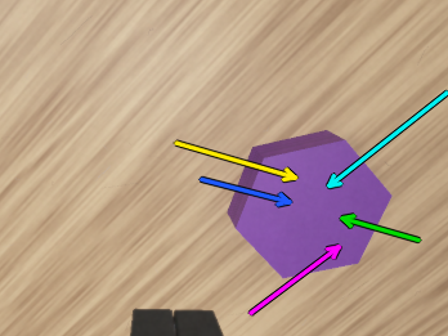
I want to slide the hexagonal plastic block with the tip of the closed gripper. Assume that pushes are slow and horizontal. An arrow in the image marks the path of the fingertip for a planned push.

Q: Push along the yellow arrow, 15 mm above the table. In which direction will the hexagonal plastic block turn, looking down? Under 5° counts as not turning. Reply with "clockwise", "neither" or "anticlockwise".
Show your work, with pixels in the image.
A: The push goes from [176, 143] to [295, 177].
In the image, it goes mostly right.
The center of mass is at [304, 204]. Projected to the push's height, it's at [308, 207].
The push's line passes above the center of mass.
Pushing right, above the center of mass, turns it clockwise.
Answer: clockwise
